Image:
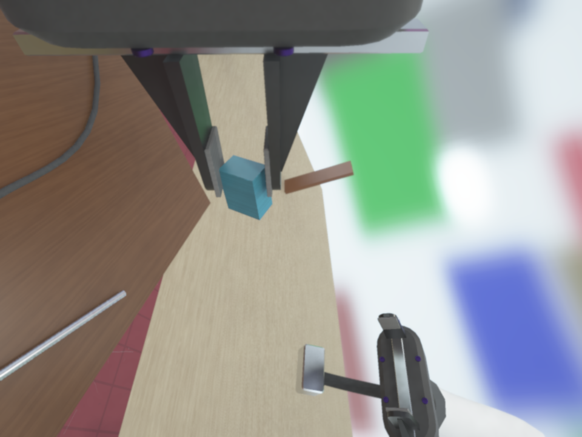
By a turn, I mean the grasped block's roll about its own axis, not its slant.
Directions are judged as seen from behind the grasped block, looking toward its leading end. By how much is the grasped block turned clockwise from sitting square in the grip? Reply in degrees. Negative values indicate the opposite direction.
28

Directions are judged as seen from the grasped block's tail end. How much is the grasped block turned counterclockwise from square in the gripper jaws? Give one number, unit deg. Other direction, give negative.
-28

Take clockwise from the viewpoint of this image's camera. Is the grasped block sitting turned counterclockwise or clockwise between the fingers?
Clockwise
